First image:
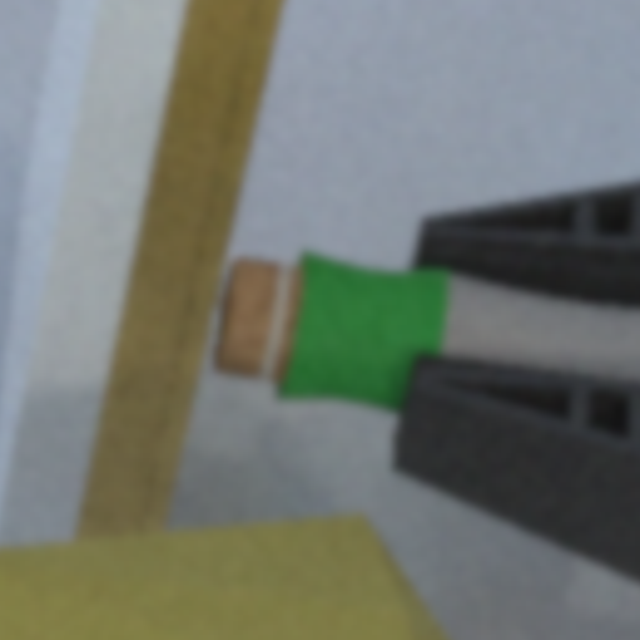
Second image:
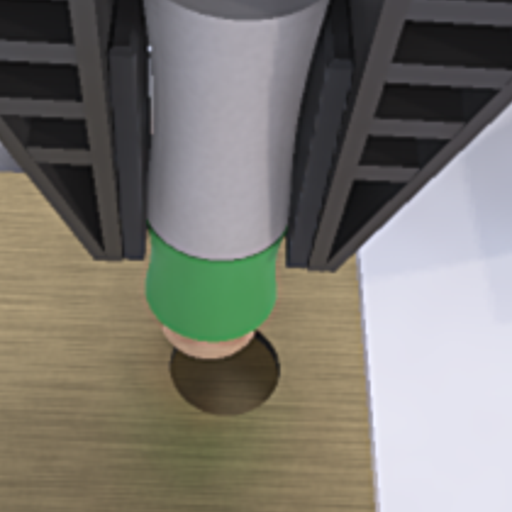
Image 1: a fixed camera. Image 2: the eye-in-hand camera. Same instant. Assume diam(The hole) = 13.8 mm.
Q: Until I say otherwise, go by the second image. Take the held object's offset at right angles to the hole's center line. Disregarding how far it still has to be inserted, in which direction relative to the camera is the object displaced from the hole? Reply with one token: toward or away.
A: away

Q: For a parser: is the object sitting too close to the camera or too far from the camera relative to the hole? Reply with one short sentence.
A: It is too far from the camera.

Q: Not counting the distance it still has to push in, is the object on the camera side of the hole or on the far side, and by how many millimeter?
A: On the far side, 4.8 mm.

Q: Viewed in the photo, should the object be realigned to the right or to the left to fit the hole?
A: Right

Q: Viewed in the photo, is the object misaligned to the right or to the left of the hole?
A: Left

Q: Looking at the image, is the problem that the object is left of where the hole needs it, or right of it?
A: It's left of it.
